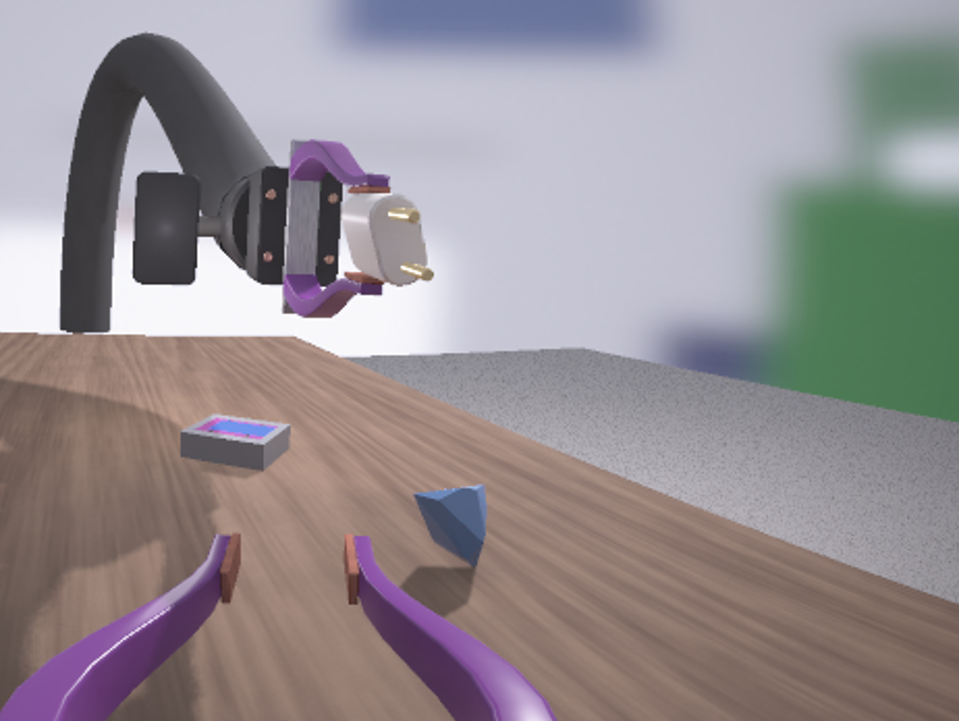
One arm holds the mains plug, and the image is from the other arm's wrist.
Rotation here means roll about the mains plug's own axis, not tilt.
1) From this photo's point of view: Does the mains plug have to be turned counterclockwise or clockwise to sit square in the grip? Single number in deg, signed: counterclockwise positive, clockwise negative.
-18.7
